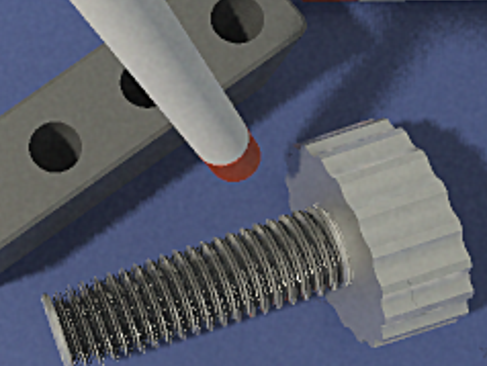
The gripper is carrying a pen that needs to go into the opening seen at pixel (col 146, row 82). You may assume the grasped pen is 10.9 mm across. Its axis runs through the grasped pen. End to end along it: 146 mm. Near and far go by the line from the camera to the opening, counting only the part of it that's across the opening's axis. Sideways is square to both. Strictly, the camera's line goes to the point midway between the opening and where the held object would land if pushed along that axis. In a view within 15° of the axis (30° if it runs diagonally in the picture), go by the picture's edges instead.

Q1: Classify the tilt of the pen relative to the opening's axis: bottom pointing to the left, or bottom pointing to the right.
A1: Right
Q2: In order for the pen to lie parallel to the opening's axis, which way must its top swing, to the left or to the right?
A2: Right
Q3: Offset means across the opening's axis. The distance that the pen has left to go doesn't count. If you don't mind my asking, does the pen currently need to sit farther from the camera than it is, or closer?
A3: farther
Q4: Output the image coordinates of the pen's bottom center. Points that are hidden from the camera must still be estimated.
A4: (235, 158)
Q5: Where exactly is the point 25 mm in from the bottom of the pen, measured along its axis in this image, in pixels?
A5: (209, 123)
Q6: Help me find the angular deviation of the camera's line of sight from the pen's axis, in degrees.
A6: 19
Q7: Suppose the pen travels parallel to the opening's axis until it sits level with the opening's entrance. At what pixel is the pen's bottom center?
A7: (233, 160)
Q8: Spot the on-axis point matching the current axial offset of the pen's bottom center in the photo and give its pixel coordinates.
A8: (147, 80)
